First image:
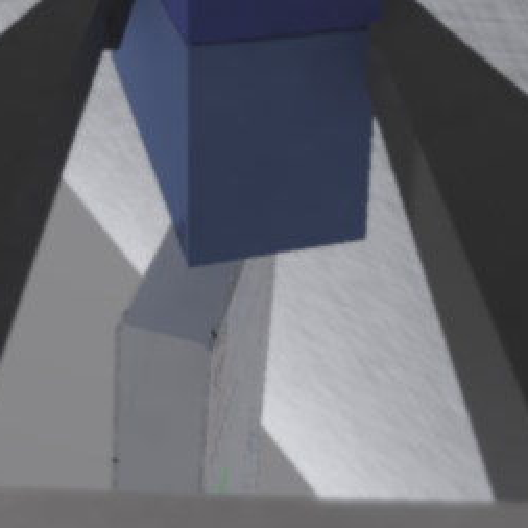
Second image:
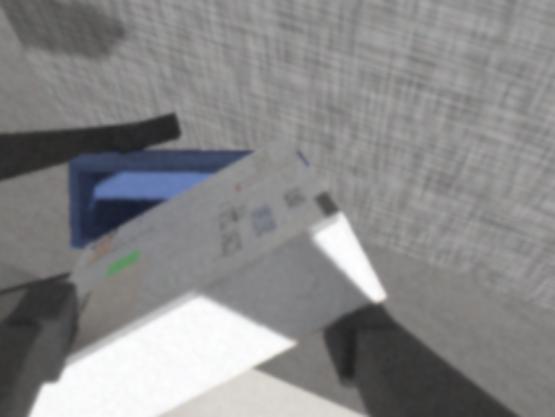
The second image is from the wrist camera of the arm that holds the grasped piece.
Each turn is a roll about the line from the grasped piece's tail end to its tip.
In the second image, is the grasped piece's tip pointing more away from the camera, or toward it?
away

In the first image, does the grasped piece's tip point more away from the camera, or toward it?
toward

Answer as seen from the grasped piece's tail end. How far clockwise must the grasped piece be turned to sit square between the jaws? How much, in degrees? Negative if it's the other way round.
30
